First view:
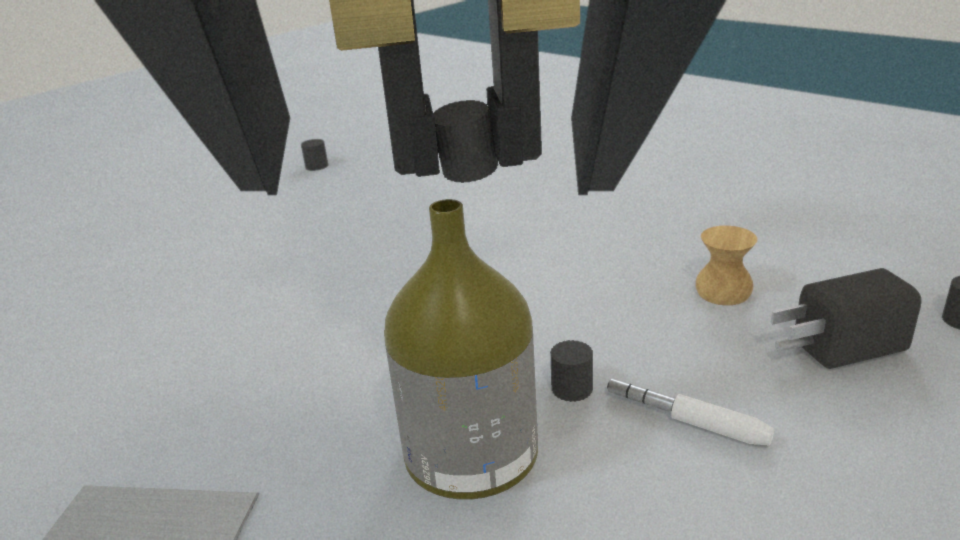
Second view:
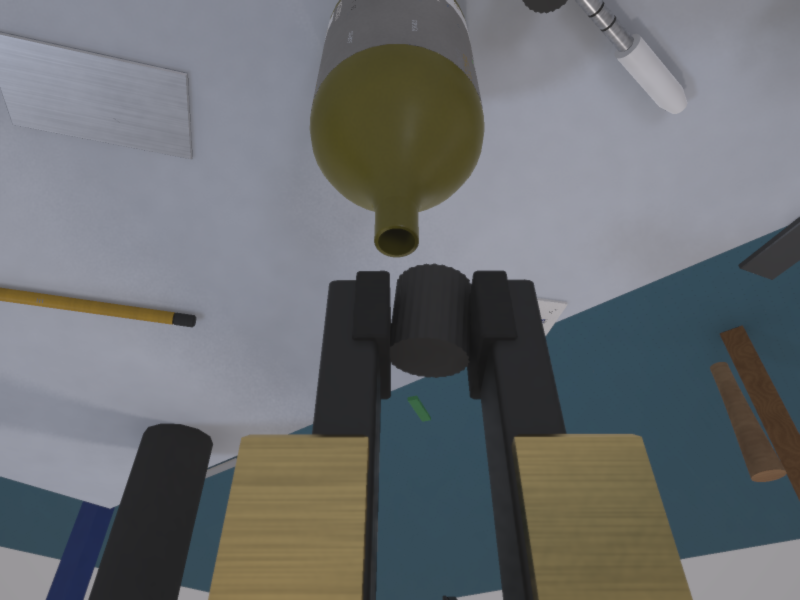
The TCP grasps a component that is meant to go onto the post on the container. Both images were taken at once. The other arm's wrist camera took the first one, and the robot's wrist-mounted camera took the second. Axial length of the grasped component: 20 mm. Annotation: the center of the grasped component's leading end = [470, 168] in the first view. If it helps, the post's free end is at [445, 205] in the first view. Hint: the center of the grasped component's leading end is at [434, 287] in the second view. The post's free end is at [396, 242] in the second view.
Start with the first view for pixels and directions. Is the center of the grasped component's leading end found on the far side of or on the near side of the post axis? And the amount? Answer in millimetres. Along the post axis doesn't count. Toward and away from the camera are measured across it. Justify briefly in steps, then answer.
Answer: The first view: leading end at [470, 168], post at [445, 205]
The second view: leading end at [434, 287], post at [396, 242]
Let g be the gap along the axis, d the offset away from the first view's camera, and s the offset to the right in the first view
s ≈ 9.2 mm
In the first view it looks 11.2 mm out along the axis: 0.91 g + 0.41 d - 0.01 s = 11.2
In the second view it looks 10.9 mm out along the axis: 0.69 g - 0.73 d + 0.04 s = 10.9
Solving: g = 13.3 mm, d = -1.9 mm
=> 1.9 mm to the near side
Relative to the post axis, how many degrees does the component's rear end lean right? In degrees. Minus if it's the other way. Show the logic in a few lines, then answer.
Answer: Leading end at [470, 168]
10 mm back along its center line: [465, 140]
If it were straight, that would be at [468, 139]
The difference has a component of 3.1 px left
At about 3.15 px/mm, that's 3.1 / 3.15 = 1.0 mm
Its rear end leans asin(1.0 / 10) = 6° that way, so its leading end points right
=> -6
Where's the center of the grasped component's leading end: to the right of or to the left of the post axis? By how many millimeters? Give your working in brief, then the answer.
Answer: Leading end at [470, 168], post at [445, 205]
Gap along the axis ≈ 13.3 mm
Pushed straight on, it lands at [473, 205]
Its miss has a component of 27.7 px right
Scale that way ≈ 2.99 px/mm
Offset = 27.7 / 2.99 = 9.3 mm
=> 9.3 mm right
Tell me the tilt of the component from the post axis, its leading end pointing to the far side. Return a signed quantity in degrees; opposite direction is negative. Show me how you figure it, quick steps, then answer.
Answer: Leading end at [470, 168]
10 mm back along its center line: [465, 140]
If it were straight, that would be at [468, 139]
The difference has a component of 1.1 px to the near side
At about 1.07 px/mm, that's 1.1 / 1.07 = 1.0 mm
Its rear end leans asin(1.0 / 10) = 6° that way, so its leading end points to the far side
=> +6
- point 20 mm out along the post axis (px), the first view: [440, 149]
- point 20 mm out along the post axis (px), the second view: [396, 302]
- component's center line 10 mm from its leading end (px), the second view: [431, 322]
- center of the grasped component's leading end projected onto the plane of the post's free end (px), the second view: [431, 249]
